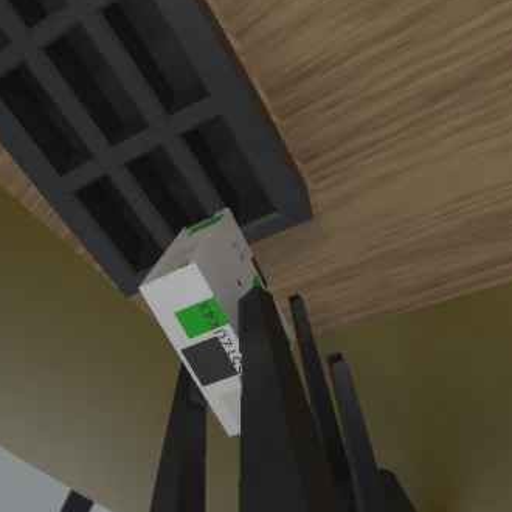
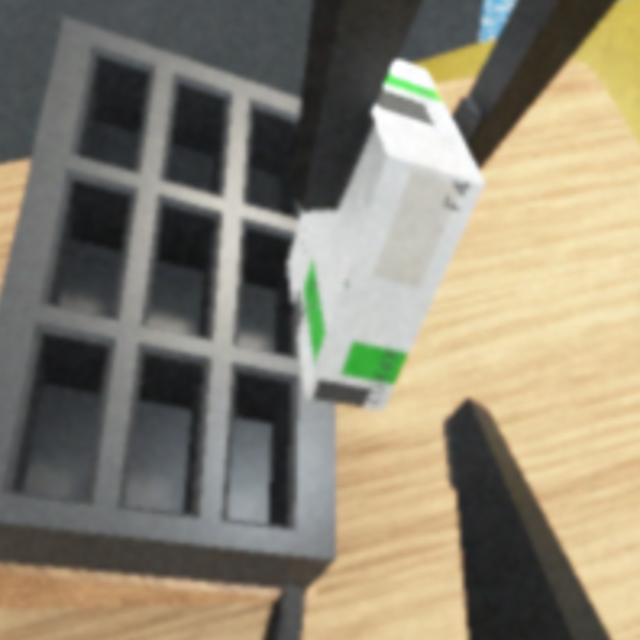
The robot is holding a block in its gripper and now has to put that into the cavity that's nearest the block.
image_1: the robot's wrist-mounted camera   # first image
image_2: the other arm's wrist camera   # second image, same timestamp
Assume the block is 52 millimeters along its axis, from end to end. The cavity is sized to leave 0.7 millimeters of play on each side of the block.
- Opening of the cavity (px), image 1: (230, 177)
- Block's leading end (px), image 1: (240, 282)
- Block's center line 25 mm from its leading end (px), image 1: (228, 314)
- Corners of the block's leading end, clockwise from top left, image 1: (183, 227), (228, 207), (293, 334), (251, 350)
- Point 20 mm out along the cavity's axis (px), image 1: (230, 199)
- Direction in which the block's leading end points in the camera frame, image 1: [0.14, -0.48, 0.87]
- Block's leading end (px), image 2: (332, 332)
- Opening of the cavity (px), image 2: (262, 443)
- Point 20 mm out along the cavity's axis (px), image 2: (278, 411)
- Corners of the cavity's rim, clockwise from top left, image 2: (237, 367), (293, 379), (289, 524), (228, 516)
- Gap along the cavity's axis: 67.9 mm
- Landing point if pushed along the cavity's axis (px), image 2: (264, 463)
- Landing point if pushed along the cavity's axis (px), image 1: (239, 188)
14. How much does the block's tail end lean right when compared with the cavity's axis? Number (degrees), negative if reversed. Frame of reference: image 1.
-9
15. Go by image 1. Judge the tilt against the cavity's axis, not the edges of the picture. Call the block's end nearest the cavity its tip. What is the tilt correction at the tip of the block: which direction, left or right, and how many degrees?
Left, 9°
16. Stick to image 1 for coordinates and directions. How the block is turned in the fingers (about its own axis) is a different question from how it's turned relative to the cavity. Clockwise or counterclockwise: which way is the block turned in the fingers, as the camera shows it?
clockwise
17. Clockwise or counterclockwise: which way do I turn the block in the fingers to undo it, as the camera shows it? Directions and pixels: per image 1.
counterclockwise
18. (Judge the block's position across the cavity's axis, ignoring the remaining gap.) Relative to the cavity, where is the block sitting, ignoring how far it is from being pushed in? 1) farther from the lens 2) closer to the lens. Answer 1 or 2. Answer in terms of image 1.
1
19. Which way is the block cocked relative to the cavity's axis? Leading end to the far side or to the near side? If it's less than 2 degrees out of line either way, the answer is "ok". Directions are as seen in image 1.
Far side
